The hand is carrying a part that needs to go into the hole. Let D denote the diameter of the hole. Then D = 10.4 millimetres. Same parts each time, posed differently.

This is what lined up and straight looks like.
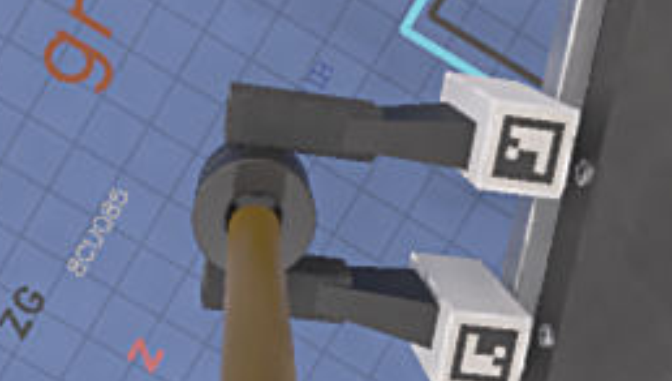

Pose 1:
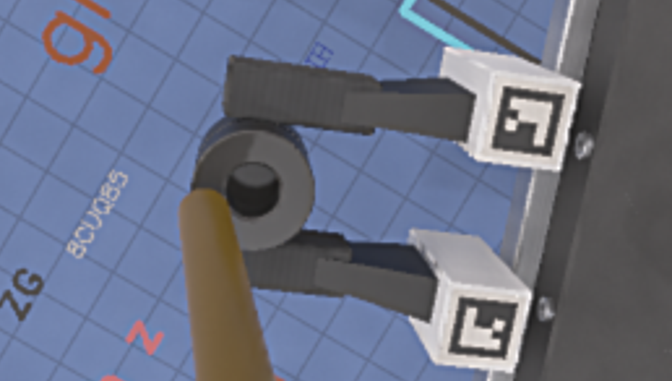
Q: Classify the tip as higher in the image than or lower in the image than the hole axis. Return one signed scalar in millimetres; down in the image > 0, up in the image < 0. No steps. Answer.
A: 2
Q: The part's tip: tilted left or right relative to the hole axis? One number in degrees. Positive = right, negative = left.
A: -5.6
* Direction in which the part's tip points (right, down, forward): [-0.12, -0.28, 0.95]
